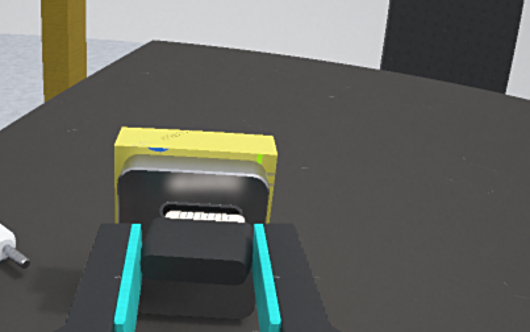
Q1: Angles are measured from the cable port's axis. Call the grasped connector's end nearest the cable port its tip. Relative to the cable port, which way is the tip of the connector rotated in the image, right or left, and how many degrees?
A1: Right, 5.2 degrees
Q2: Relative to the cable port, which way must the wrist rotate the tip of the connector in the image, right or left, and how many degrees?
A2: Left, 5.2 degrees
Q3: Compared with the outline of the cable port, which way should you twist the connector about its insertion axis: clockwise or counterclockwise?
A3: Twist it clockwise.
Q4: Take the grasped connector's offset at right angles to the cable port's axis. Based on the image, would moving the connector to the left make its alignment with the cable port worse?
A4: No
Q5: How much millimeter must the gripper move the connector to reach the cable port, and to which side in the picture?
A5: 1.2 mm to the left
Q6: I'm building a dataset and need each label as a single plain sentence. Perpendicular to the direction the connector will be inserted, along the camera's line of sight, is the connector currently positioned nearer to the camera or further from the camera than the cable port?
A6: It is positioned nearer to the camera.
